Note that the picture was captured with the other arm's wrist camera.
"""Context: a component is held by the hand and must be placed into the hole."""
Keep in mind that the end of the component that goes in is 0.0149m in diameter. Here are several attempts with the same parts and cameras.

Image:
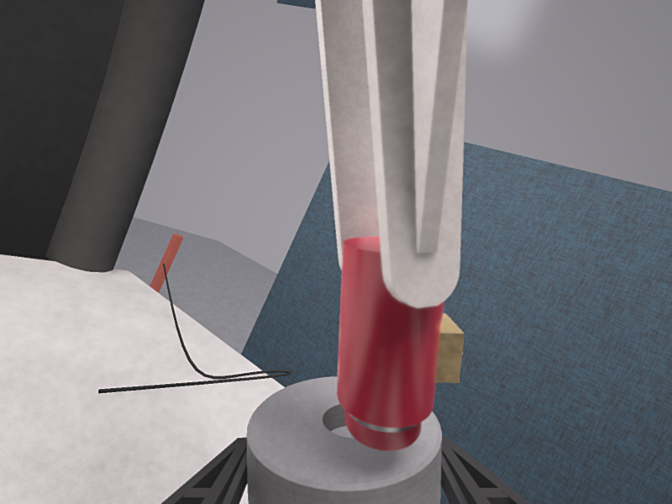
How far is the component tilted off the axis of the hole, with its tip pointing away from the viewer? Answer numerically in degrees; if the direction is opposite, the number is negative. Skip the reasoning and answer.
+7

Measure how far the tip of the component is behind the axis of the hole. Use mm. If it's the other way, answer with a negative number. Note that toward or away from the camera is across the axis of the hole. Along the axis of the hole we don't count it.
-14.7

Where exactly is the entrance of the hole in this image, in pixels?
(353, 418)

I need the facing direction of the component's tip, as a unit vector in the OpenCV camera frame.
[-0.04, 0.98, 0.19]

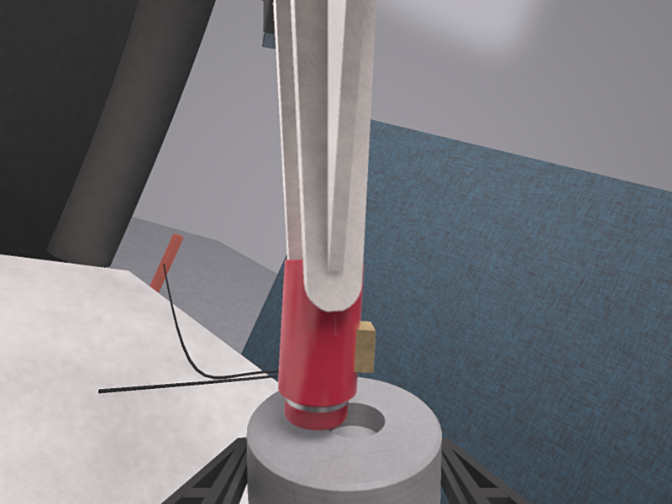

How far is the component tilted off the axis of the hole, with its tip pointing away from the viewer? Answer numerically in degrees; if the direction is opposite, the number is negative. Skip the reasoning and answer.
-3

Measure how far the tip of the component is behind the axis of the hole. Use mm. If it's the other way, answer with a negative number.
-2.8

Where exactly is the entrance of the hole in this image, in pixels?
(353, 418)

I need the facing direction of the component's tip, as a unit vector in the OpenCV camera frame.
[-0.06, 1.00, 0.01]

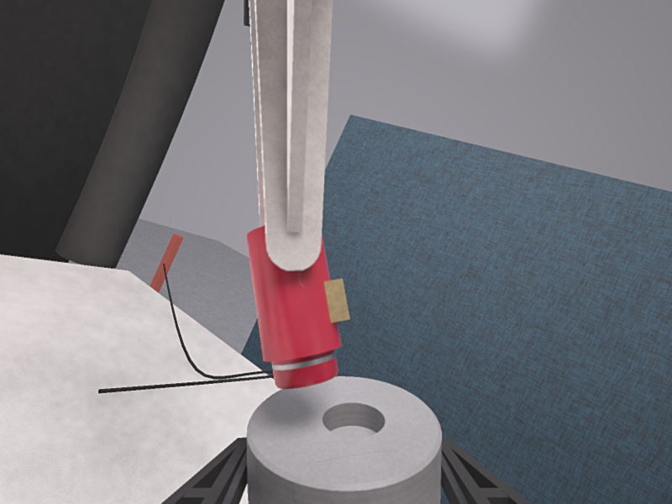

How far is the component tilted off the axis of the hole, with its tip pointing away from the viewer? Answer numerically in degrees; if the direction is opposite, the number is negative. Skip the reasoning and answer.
-13

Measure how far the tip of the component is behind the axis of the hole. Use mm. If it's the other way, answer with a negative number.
-2.8

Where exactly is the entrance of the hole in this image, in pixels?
(353, 418)

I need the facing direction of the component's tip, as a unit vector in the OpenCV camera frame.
[0.18, 0.97, -0.16]

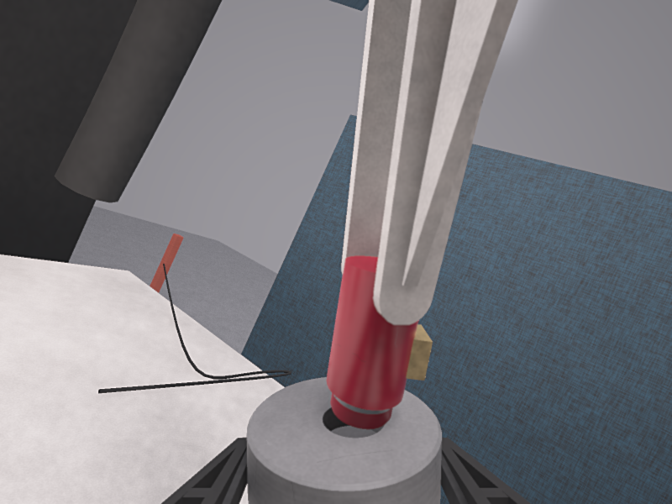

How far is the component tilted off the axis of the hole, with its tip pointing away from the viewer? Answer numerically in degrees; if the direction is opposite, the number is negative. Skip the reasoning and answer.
+6

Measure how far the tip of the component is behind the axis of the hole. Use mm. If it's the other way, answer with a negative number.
-0.2

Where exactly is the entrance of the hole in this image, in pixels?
(353, 418)

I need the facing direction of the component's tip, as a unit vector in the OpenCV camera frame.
[-0.14, 0.97, 0.18]

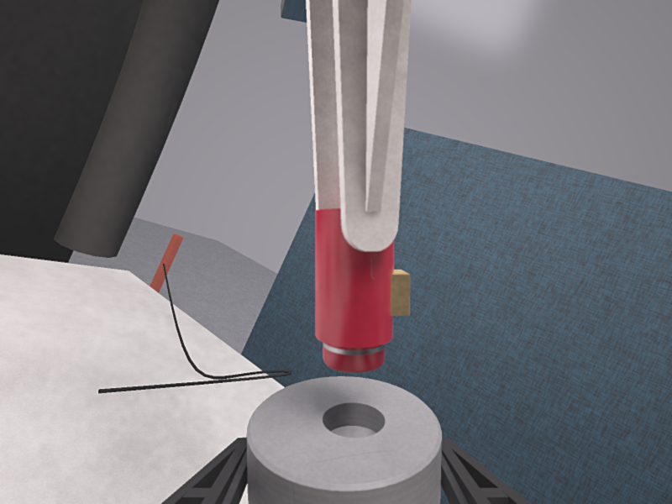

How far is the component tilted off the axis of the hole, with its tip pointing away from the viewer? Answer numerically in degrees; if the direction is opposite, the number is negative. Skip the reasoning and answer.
0

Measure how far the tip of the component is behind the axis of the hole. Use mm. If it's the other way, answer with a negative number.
0.0

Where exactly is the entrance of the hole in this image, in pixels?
(353, 418)

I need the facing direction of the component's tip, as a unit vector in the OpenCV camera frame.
[0.00, 1.00, 0.06]

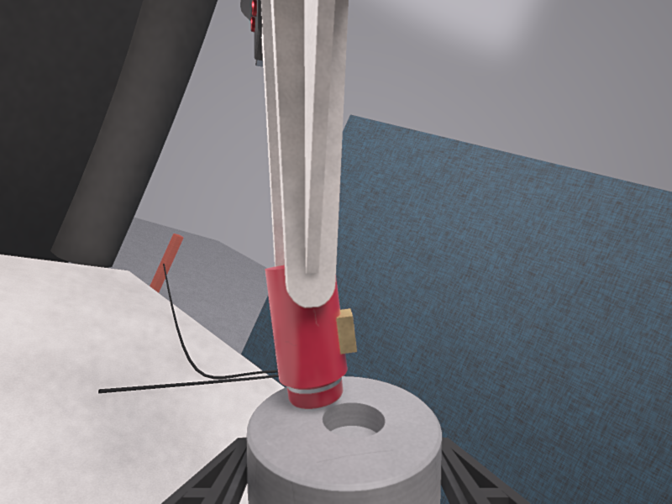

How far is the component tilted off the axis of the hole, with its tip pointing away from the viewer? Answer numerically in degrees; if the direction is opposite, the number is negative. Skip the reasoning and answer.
-2

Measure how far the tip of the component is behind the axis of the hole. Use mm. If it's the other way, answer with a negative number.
+9.5

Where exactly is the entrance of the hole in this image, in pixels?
(353, 418)

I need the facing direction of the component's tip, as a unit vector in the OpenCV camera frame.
[0.12, 0.99, 0.03]

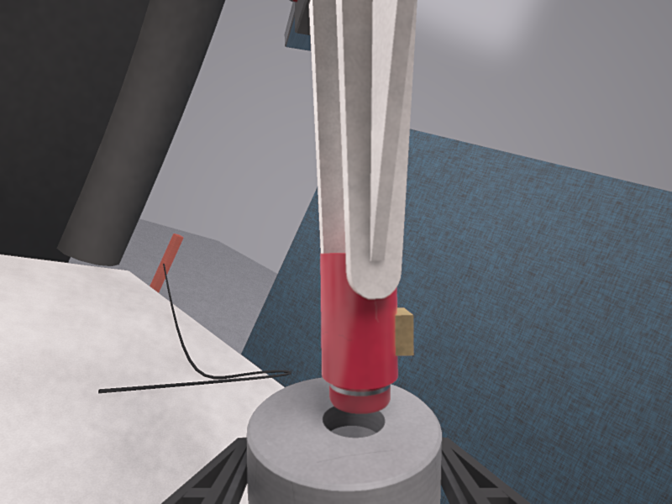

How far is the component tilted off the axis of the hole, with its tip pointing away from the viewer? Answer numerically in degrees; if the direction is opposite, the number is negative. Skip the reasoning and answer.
-3

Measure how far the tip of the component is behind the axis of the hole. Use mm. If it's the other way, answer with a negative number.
+0.7

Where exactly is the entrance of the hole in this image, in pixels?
(353, 418)

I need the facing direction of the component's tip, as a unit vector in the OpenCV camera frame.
[0.01, 1.00, 0.01]

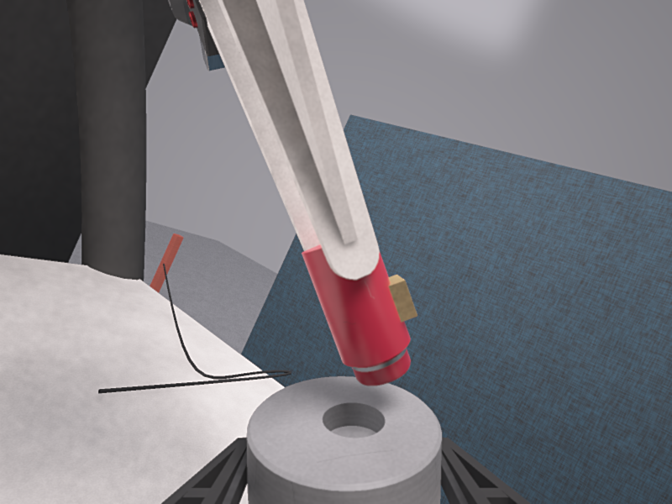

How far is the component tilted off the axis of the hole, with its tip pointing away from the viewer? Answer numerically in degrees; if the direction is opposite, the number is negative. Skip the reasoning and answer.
+4

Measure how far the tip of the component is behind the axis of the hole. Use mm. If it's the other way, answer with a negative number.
+6.7

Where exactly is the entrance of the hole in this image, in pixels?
(353, 418)

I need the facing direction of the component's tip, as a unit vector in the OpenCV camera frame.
[0.34, 0.94, 0.09]
